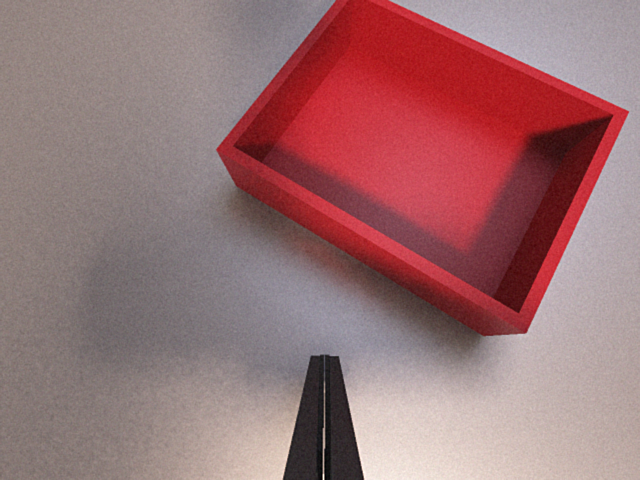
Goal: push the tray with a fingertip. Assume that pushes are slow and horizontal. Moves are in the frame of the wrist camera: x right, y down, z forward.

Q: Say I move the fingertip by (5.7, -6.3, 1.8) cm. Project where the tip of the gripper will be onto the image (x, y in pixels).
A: (479, 183)

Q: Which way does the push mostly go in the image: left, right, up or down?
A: up

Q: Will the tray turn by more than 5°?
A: Yes

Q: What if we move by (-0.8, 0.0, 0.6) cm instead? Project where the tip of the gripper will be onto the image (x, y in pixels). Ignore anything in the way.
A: (299, 368)
